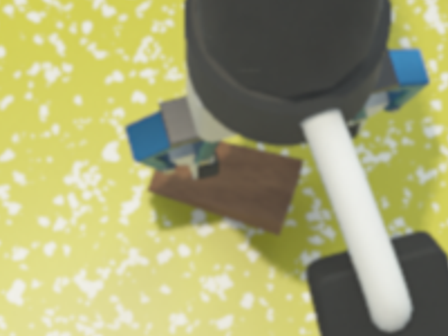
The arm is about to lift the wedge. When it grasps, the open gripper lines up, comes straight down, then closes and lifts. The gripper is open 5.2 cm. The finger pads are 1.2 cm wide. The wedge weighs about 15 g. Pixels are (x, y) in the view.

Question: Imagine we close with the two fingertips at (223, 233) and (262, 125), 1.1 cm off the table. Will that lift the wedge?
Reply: Yes.
